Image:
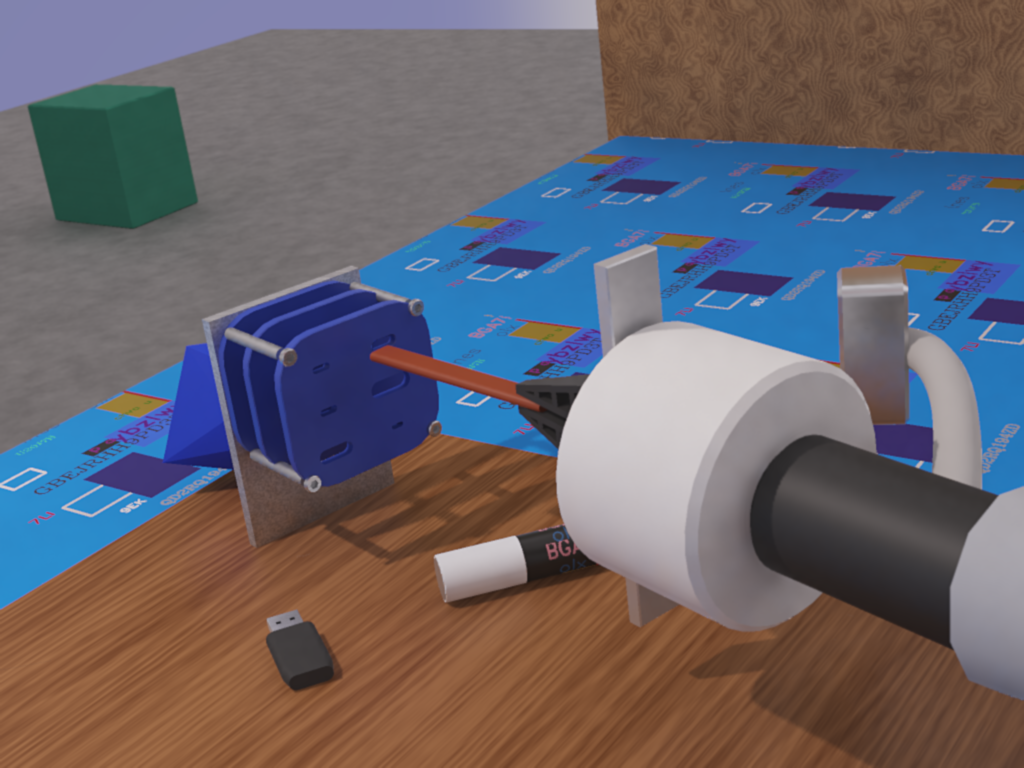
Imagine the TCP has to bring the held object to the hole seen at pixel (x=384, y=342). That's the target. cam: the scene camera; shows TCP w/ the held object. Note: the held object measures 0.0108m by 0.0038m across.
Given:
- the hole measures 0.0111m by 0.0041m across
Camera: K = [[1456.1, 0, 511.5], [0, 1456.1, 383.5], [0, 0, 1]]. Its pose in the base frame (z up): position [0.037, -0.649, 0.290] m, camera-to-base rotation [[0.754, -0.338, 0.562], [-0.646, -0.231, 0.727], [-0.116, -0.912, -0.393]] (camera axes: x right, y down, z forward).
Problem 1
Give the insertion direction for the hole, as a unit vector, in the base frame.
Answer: [0.00, 1.00, 0.00]
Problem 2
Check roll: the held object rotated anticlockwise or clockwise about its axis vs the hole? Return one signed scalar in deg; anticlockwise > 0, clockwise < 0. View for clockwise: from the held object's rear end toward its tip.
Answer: 0
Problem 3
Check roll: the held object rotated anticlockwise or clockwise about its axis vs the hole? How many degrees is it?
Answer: 0°
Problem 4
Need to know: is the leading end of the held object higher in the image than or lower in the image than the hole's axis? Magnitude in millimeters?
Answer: lower, 4 mm
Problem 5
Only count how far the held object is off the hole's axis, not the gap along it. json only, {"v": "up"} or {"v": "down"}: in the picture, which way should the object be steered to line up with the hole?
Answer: {"v": "up"}
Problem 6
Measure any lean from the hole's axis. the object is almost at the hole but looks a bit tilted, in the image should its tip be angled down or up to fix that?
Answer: its tip should be angled up.
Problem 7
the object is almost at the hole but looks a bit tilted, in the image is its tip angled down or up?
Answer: its tip is angled down.
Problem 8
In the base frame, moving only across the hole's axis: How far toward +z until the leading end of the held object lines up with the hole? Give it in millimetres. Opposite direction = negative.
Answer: -1
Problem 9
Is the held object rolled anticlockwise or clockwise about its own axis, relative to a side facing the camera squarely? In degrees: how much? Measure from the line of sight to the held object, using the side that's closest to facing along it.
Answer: anticlockwise, 33°
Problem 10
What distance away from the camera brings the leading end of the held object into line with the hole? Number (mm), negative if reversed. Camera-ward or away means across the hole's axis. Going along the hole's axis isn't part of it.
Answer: 7
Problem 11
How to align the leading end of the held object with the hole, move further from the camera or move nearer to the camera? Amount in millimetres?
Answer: further, 7 mm
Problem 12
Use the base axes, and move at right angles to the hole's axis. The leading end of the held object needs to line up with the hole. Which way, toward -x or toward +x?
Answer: +x
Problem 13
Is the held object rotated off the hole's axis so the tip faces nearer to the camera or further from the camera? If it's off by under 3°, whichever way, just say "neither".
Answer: nearer
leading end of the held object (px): (380, 353)
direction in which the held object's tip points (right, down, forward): [-0.71, -0.21, 0.67]
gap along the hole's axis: 9 mm
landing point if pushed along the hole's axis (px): (367, 348)
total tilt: 5°
